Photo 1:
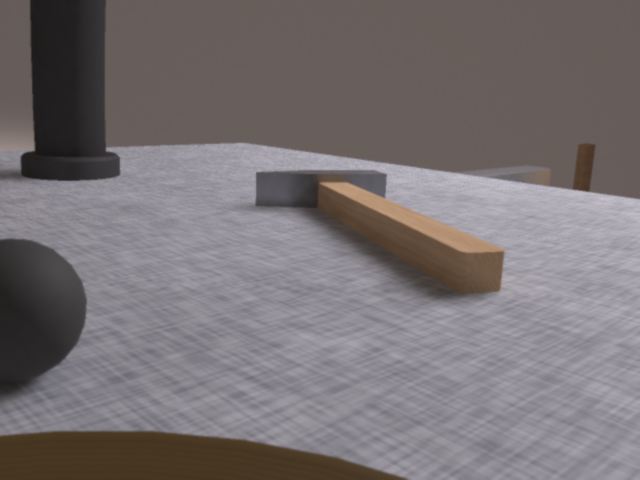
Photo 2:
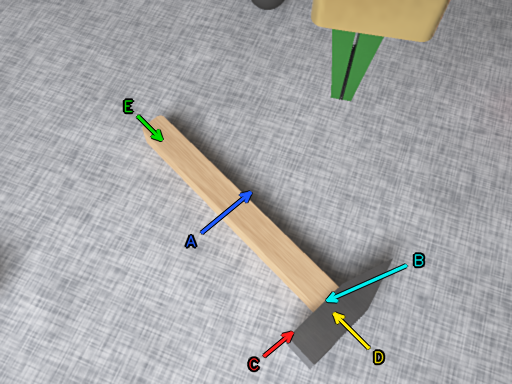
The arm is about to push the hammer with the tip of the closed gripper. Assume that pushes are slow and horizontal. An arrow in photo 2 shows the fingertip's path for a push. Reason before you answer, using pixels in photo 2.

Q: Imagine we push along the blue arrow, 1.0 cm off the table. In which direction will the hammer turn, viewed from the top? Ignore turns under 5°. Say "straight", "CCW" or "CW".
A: Center of mass: (322, 300)
Path: (202, 232) to (249, 193)
Looking along the push, its line passes 10.9 cm left of the center of mass.
Pushing on the left turns it clockwise.
Answer: CW
